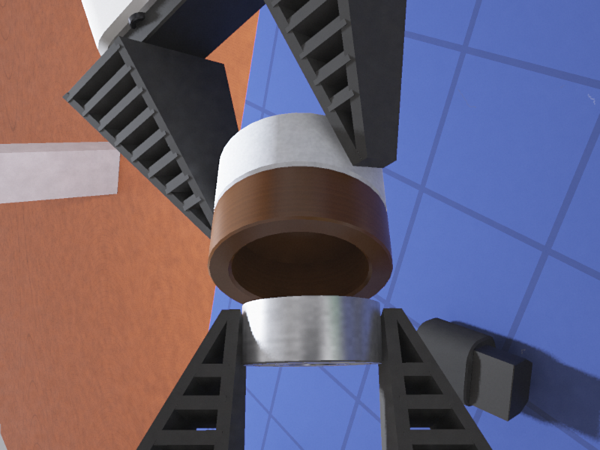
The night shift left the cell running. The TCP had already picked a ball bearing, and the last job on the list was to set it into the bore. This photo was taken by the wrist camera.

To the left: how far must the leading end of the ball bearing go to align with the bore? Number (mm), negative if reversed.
2
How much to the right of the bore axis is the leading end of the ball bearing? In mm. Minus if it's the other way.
2
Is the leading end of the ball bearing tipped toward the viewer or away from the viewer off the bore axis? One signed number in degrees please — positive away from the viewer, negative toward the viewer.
-21
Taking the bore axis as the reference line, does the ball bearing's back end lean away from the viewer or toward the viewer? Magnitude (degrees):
Away, 21°
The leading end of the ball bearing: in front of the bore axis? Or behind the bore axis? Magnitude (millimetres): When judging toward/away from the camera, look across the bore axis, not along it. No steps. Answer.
Behind, 1 mm
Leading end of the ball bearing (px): [311, 306]
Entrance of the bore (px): [300, 273]
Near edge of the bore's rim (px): [299, 233]
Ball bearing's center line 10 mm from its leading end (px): [312, 360]
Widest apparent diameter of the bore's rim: 138 px
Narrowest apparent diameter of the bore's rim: 72 px
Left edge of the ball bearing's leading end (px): [243, 307]
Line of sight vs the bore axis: 58°
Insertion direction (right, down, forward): [0.00, -0.80, 0.60]
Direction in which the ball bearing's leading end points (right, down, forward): [-0.01, -0.96, 0.27]
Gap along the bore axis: 6 mm
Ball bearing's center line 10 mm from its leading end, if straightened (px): [311, 355]
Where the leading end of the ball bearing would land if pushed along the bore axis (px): [310, 277]
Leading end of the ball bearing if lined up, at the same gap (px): [300, 302]
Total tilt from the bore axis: 21°
